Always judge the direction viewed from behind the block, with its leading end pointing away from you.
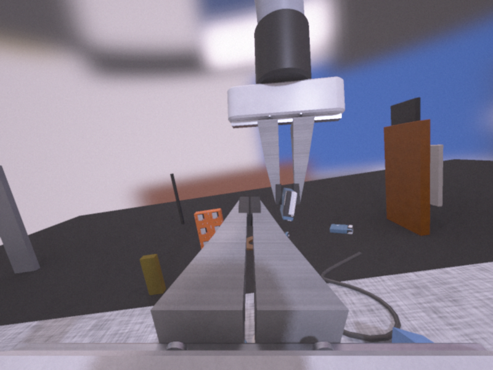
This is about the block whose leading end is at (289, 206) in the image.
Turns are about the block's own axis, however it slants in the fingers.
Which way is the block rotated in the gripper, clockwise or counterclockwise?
Counterclockwise
